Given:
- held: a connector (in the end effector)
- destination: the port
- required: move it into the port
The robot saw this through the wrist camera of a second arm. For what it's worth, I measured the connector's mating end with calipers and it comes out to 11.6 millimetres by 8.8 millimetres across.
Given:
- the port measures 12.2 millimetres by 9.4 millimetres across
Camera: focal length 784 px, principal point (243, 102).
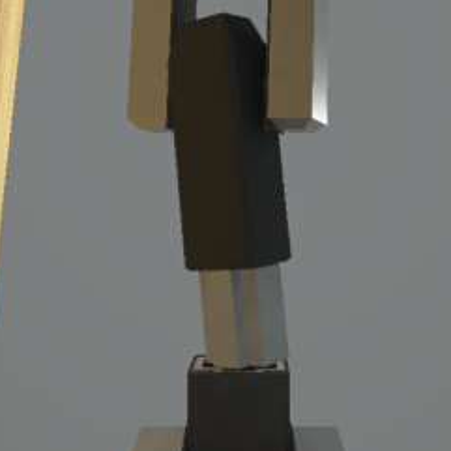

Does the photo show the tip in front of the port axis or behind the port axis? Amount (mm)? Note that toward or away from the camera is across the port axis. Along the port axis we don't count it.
3.2 mm in front

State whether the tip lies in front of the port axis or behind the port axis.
In front

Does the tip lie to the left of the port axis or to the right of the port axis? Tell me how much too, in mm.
1.4 mm right

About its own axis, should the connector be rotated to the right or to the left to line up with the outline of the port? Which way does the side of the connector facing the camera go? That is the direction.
Right

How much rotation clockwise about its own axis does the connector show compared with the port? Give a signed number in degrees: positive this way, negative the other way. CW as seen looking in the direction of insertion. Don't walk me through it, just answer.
36

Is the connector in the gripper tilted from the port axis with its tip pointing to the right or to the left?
Right

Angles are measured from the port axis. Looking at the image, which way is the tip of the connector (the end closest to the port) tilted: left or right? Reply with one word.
right

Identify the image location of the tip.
(247, 361)

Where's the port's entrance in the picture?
(239, 363)

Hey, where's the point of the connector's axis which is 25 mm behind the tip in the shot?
(233, 203)

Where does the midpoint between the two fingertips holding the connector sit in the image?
(225, 131)

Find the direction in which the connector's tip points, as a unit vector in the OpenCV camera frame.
[0.10, 0.99, -0.13]

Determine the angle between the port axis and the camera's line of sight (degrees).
79

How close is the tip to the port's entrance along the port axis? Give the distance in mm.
1.1 mm

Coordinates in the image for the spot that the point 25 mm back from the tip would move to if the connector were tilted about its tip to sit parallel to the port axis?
(248, 203)

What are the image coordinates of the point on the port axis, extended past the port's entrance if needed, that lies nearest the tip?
(239, 357)

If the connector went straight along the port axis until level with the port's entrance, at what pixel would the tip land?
(247, 368)

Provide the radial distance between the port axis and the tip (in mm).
3.5
